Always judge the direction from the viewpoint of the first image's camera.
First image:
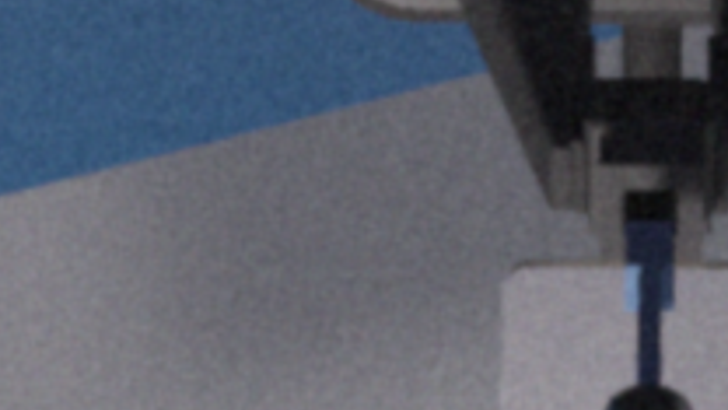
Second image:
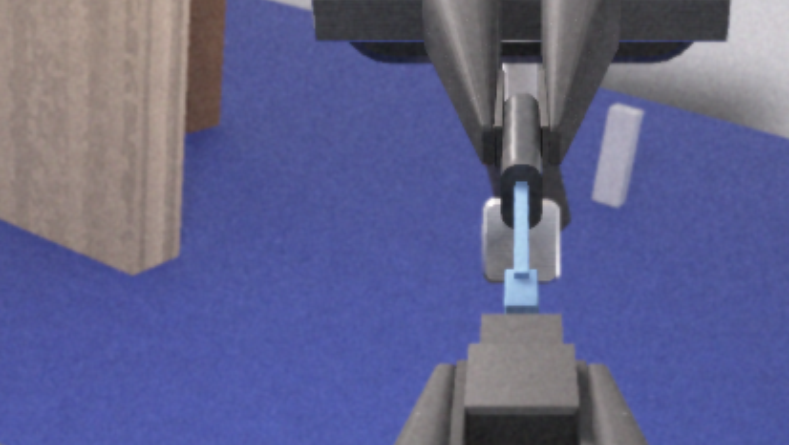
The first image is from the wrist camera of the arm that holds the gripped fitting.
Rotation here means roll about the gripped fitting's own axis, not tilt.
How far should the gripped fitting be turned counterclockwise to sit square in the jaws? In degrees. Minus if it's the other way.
0.0
